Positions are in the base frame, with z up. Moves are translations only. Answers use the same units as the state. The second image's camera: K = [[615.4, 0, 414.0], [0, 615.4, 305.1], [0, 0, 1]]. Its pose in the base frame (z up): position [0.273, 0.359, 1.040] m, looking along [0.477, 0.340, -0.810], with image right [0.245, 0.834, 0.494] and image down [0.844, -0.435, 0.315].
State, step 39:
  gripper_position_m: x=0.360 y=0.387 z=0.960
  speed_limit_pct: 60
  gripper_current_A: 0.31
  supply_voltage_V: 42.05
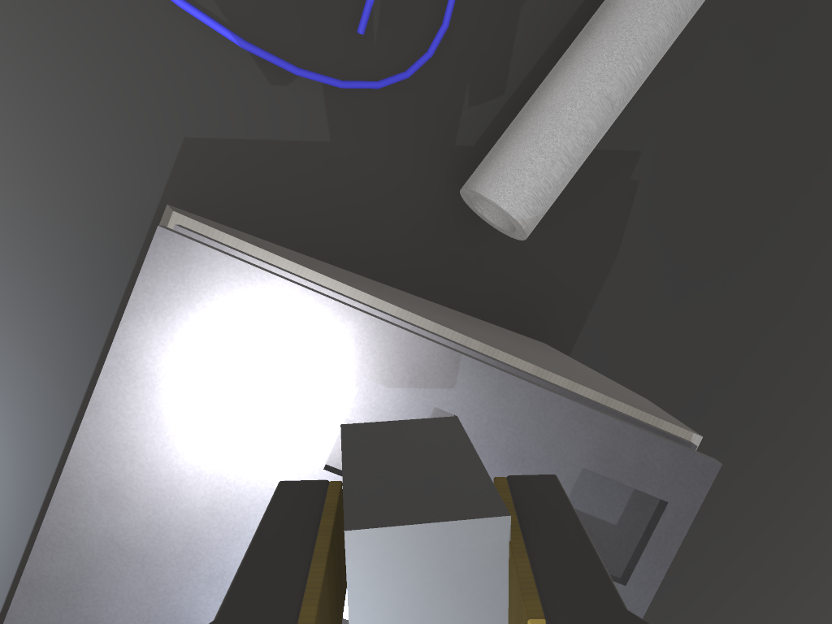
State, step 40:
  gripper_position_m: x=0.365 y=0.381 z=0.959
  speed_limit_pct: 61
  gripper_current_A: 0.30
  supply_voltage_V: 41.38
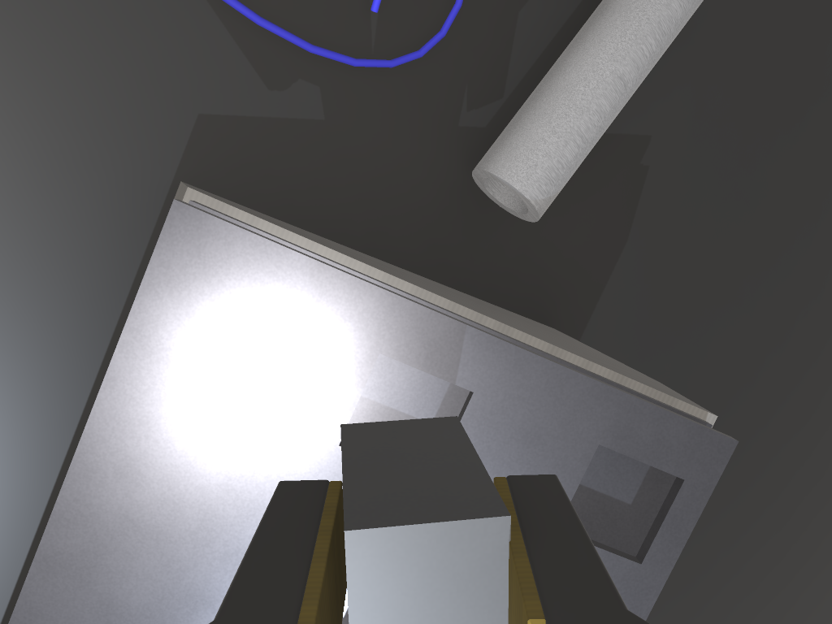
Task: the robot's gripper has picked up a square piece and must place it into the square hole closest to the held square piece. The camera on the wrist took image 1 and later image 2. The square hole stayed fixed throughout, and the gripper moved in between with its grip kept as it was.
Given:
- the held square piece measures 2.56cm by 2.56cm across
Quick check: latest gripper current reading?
0.30 A
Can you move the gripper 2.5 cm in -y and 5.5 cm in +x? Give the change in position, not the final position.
x=0.055 y=-0.025 z=0.000
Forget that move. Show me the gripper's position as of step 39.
x=0.360 y=0.387 z=0.960
